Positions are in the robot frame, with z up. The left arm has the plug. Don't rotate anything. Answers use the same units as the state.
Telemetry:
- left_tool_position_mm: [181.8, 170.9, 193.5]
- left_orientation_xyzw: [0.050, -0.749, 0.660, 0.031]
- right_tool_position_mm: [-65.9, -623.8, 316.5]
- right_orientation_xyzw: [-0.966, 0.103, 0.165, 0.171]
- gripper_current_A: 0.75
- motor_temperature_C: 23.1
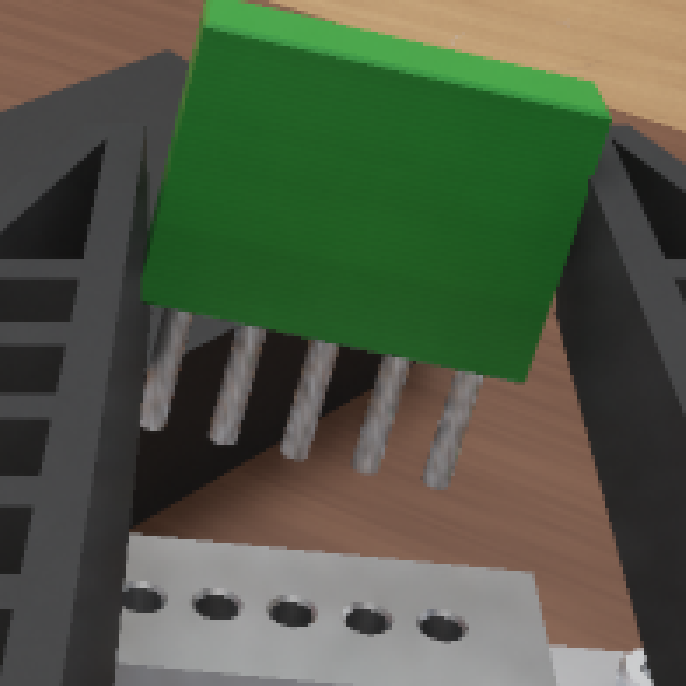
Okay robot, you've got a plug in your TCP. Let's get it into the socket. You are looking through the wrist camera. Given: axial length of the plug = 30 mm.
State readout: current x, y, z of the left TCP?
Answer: [181.8, 170.9, 193.5]

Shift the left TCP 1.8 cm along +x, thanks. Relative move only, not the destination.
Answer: [18.0, 0.0, 0.0]
